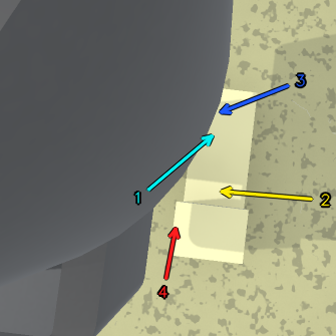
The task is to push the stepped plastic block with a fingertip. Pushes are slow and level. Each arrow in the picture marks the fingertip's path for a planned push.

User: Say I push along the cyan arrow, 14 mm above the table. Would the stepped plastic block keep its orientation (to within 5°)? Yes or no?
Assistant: No
